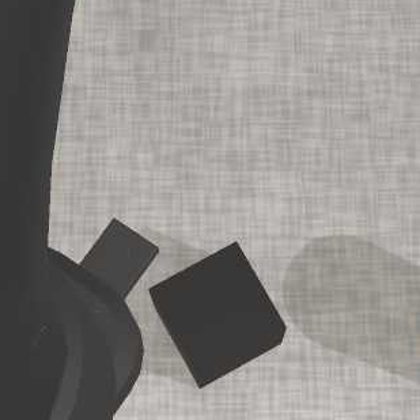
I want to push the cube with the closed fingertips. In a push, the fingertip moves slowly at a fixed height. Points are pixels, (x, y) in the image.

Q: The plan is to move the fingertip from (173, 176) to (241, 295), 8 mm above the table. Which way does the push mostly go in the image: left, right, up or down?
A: down

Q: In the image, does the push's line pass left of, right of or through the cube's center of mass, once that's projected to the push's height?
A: Right of it

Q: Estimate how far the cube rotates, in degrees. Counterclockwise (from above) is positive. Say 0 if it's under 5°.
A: -37
